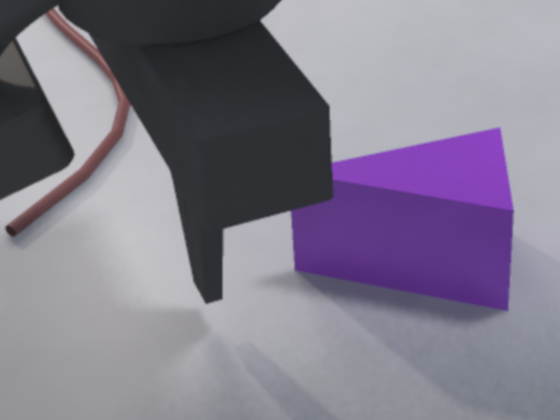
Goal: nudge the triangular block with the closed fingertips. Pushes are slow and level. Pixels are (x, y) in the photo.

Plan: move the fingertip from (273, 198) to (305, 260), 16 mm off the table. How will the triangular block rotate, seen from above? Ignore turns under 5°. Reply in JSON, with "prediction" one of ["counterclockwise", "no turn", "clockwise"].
{"prediction": "counterclockwise"}
